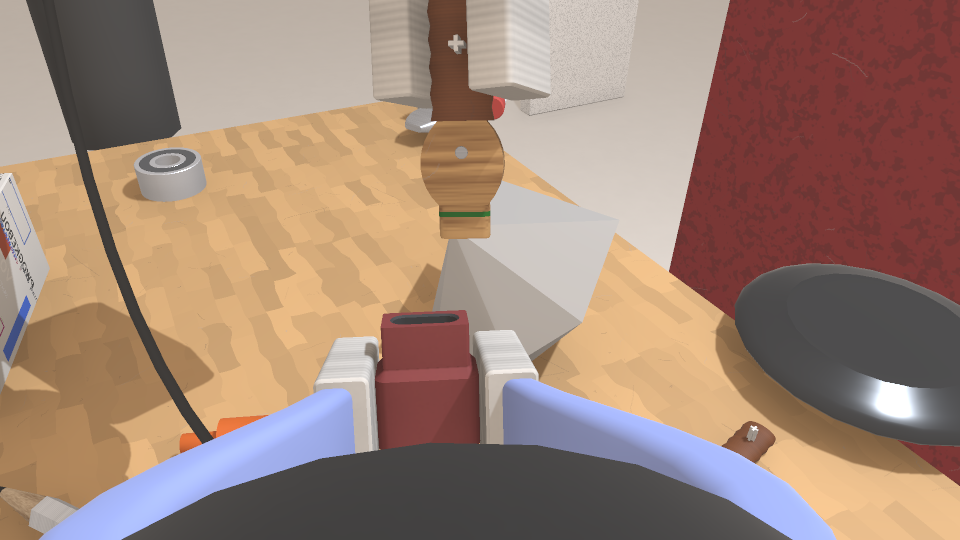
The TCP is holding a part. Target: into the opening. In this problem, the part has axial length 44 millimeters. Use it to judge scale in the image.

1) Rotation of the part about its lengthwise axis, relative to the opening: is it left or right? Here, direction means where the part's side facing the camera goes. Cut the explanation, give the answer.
Left
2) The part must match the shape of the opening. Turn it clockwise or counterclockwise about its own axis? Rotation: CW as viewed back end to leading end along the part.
Counterclockwise
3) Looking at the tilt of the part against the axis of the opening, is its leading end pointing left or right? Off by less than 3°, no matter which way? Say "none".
none
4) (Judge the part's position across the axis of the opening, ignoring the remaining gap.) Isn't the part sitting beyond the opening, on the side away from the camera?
Yes
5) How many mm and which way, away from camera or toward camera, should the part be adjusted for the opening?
16 mm toward the camera.
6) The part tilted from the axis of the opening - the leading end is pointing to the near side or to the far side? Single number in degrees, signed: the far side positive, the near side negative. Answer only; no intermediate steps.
-1.8
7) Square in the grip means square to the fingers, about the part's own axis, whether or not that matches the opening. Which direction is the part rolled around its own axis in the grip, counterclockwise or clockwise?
Counterclockwise
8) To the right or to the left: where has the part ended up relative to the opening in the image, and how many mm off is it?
To the right, 8 mm
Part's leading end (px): (465, 237)
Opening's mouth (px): (424, 318)
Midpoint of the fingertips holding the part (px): (463, 98)
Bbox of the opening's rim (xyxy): [392, 313, 456, 323]
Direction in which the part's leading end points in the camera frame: [0.02, 0.98, 0.21]
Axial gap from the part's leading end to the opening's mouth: 11 mm
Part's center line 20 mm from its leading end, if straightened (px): (462, 133)
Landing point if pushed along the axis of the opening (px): (466, 292)
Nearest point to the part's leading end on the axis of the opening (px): (422, 256)
